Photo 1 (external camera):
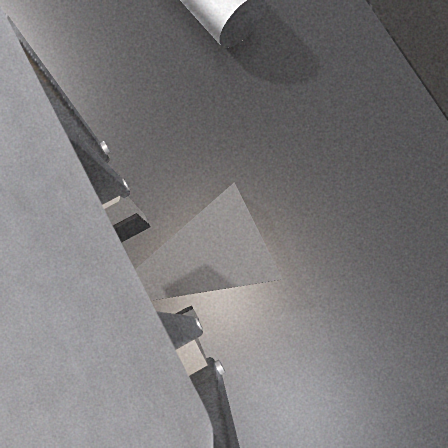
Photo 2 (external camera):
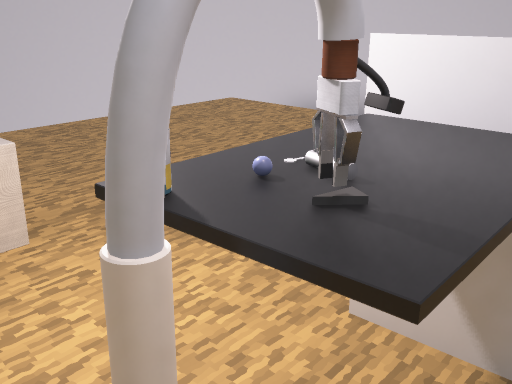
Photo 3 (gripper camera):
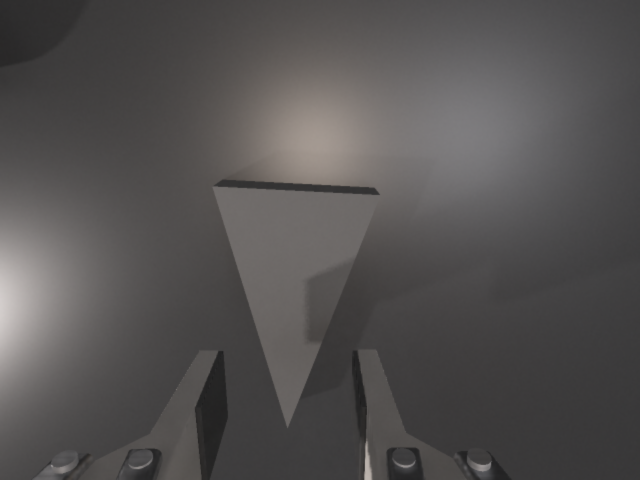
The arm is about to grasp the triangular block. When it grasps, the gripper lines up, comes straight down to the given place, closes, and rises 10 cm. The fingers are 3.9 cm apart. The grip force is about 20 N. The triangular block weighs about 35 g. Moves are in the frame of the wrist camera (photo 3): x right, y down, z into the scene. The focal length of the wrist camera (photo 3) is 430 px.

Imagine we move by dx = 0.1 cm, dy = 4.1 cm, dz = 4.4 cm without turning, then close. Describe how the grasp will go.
The fingers miss it, and close on air.
